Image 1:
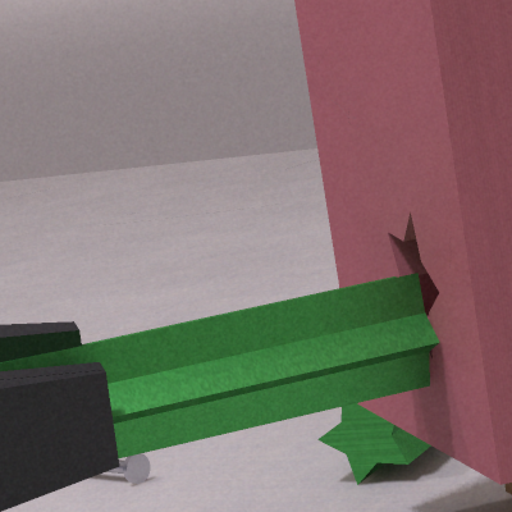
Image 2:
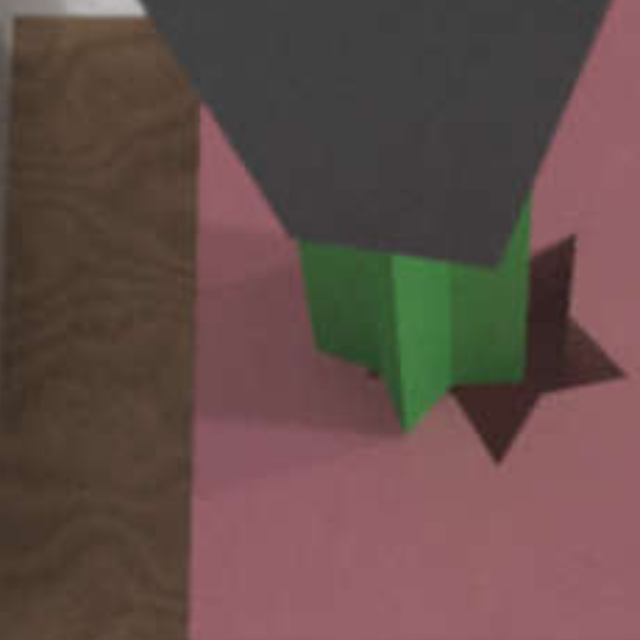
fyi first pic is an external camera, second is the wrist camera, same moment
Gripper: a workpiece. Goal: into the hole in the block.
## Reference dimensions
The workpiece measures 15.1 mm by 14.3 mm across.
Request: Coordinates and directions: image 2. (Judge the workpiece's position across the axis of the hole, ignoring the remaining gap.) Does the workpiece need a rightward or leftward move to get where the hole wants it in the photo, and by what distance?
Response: Rightward, 5 mm
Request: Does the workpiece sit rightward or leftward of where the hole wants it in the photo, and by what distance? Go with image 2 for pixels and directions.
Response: Leftward, 5 mm
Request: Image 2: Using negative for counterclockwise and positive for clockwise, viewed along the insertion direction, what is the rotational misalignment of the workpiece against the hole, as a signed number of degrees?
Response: +9.3°
